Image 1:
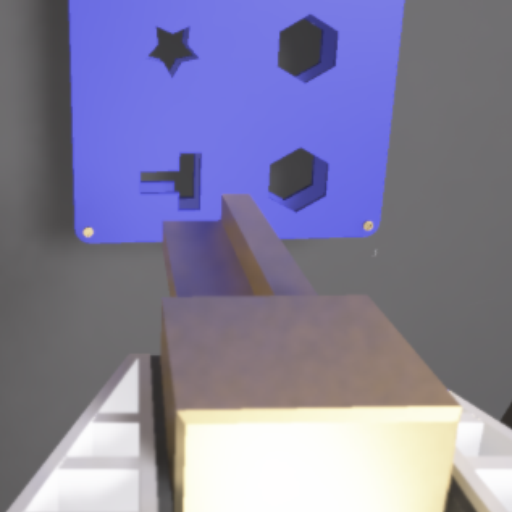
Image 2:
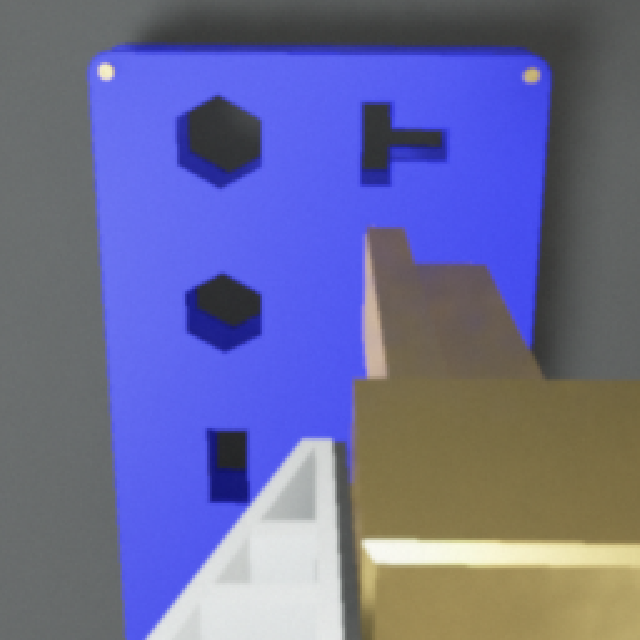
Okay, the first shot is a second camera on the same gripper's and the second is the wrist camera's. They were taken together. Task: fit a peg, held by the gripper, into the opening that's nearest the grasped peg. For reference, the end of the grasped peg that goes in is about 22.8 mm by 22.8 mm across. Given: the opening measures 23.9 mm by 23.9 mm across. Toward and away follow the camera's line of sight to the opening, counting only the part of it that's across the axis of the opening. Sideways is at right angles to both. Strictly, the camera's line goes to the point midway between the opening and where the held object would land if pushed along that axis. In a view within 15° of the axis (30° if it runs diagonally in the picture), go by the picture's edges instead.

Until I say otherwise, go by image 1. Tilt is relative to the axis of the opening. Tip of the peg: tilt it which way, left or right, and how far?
1.9° to the left
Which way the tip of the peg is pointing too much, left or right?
It points too much to the right.
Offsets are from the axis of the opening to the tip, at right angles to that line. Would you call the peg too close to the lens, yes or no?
Yes
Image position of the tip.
(205, 234)
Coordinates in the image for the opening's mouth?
(170, 182)
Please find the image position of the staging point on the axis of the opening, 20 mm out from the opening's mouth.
(177, 200)
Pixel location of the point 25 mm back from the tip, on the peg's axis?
(221, 280)
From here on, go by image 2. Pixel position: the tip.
(424, 282)
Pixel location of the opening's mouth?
(405, 144)
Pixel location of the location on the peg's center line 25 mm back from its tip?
(444, 350)
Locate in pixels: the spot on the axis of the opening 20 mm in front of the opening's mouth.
(410, 165)
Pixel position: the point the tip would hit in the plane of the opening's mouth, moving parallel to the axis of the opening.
(402, 175)
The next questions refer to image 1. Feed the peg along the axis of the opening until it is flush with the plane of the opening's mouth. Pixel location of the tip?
(172, 161)
